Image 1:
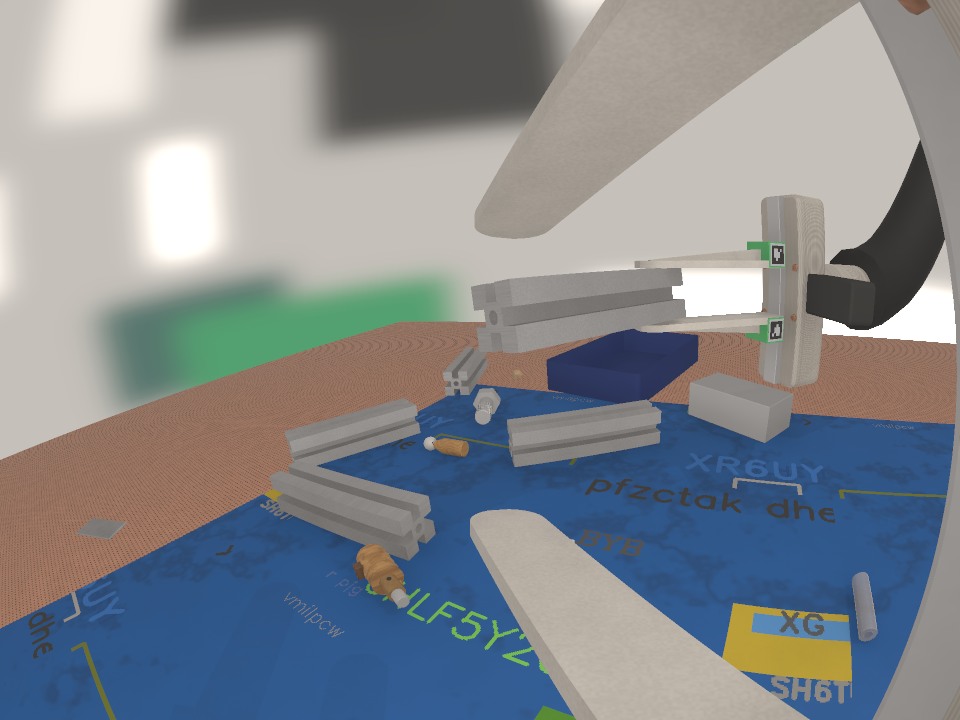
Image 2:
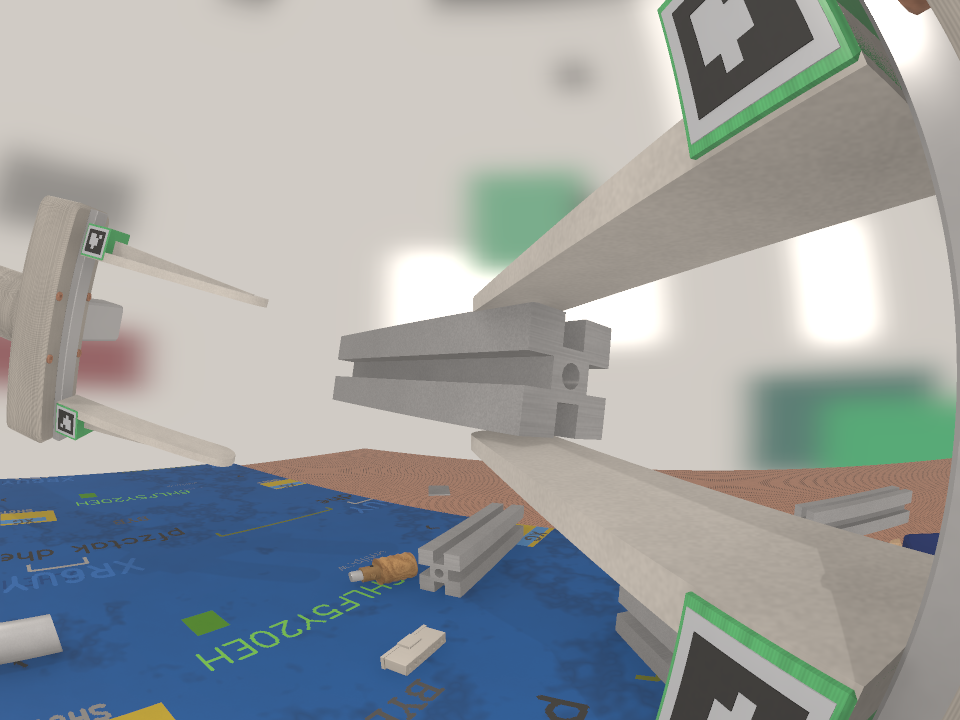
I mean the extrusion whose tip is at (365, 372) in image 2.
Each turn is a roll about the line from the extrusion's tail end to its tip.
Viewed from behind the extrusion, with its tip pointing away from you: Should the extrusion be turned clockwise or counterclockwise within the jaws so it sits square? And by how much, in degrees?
counterclockwise, 7°
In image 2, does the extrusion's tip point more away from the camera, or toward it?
away
